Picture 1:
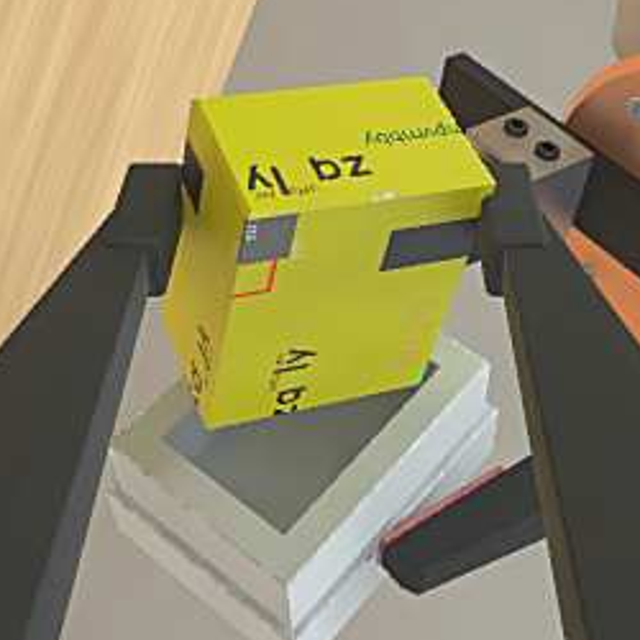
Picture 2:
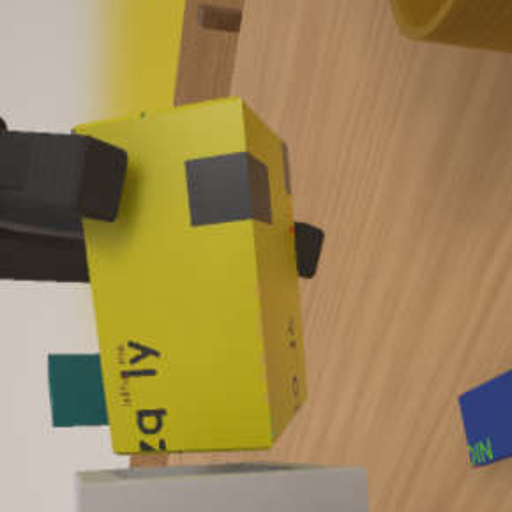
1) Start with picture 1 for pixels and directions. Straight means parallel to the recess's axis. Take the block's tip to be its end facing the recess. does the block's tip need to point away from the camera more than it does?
yes

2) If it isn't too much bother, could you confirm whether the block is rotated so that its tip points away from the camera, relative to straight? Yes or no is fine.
No

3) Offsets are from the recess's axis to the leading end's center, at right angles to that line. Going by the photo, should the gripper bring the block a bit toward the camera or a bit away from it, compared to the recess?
A bit toward the camera, 4 mm.

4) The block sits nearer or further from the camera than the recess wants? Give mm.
Further, 4 mm.

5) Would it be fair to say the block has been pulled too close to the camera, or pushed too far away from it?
pushed

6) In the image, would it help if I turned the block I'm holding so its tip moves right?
Yes

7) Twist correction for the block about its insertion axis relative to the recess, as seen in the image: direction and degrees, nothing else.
counterclockwise 28°

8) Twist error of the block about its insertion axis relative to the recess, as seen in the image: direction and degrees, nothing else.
clockwise 28°

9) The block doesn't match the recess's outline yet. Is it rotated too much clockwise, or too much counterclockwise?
It's rotated too much clockwise.

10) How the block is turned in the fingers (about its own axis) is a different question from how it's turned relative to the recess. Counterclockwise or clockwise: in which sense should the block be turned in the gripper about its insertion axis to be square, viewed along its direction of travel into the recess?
Clockwise

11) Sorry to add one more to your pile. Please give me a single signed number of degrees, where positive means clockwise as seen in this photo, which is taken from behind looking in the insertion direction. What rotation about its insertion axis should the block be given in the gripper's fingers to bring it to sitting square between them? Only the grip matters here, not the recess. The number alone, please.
23

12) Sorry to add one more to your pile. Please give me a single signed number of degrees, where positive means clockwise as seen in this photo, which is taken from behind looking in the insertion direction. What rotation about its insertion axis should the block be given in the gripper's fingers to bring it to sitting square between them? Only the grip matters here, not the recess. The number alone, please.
23

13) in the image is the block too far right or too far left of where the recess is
too far left

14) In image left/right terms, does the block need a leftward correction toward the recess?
No
